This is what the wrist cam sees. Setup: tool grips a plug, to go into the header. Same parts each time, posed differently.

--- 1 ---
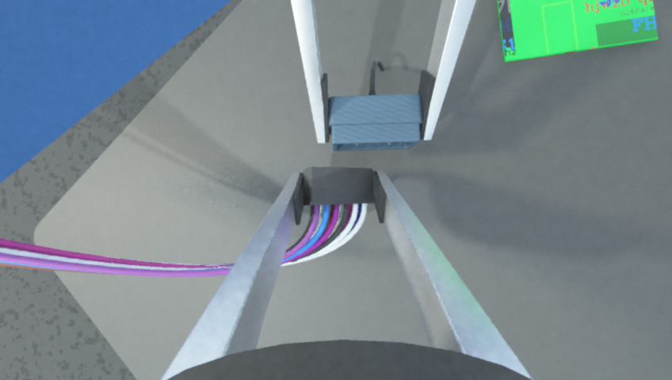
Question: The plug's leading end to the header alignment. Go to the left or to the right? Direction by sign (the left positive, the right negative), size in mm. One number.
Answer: -20

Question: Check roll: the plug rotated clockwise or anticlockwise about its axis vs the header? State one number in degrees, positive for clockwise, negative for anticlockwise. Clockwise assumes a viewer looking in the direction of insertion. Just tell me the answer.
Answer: 24

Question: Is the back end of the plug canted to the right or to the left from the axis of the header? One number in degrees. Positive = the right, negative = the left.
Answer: 1

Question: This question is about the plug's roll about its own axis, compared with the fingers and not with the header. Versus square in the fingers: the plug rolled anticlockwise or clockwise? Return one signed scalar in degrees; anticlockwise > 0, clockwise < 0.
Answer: -24
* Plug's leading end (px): [338, 169]
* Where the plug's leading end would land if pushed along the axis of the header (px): [337, 151]
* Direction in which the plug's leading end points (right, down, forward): [-0.03, -1.00, 0.06]

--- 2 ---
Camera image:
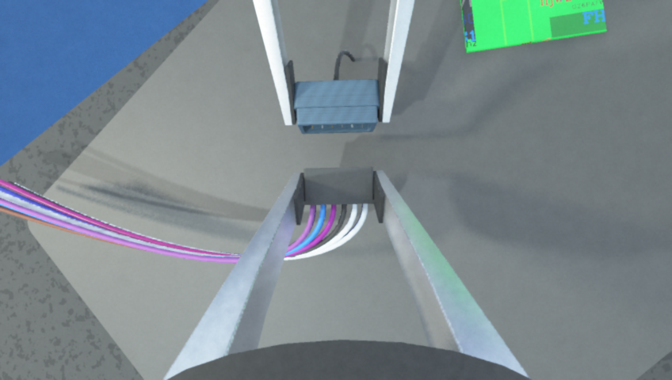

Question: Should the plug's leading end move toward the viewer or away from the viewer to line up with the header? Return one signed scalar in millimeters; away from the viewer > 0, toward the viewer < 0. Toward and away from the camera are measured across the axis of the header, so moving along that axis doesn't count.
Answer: 0

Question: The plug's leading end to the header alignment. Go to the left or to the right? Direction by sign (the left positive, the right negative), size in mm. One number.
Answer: 0

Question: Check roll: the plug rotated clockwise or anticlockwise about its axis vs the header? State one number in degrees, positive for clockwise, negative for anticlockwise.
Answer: 0

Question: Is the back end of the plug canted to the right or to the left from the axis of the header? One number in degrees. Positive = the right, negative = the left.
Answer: 0

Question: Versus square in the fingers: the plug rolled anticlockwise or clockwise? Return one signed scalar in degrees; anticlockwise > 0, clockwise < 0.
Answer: 0
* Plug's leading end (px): [338, 169]
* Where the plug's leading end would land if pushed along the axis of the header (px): [337, 128]
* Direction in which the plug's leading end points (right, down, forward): [-0.02, -1.00, 0.06]
